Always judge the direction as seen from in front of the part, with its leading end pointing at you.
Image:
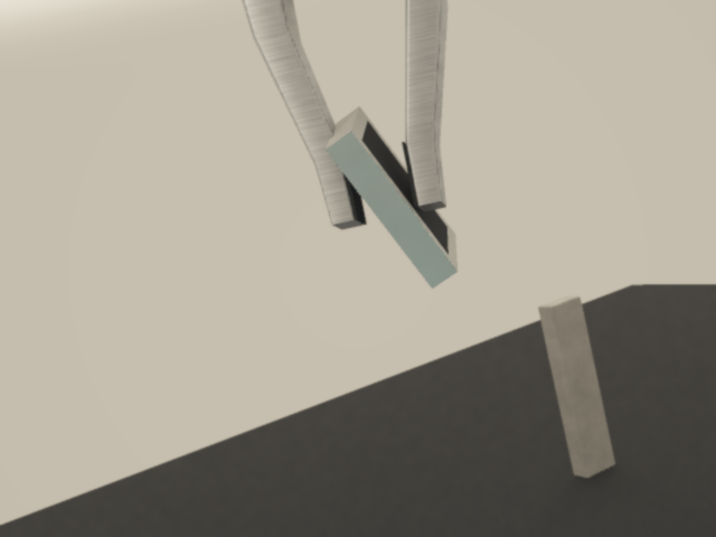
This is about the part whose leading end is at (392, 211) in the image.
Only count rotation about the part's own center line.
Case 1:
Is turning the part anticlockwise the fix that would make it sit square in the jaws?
no

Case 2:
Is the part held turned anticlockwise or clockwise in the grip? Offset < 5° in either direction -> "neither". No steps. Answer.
anticlockwise

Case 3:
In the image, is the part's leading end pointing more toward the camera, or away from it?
toward
